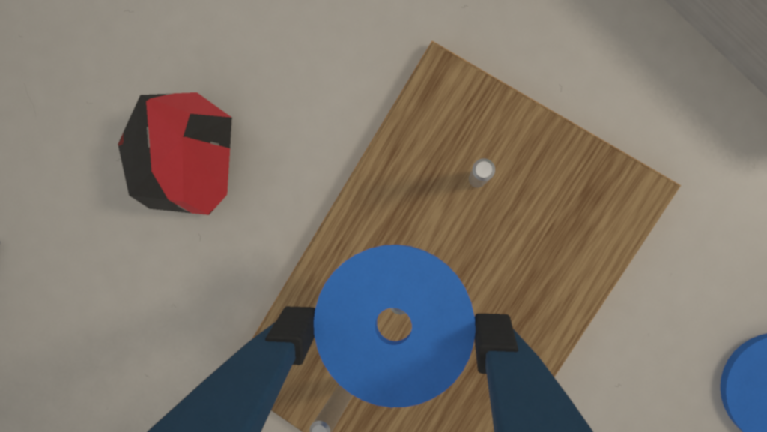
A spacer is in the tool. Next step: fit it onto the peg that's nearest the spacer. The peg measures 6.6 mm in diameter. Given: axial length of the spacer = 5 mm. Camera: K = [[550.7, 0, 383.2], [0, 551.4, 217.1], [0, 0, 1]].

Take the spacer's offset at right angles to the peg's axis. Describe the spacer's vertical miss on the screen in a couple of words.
Too far down

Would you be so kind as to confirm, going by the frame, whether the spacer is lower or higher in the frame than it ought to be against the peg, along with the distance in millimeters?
Lower, 3 mm
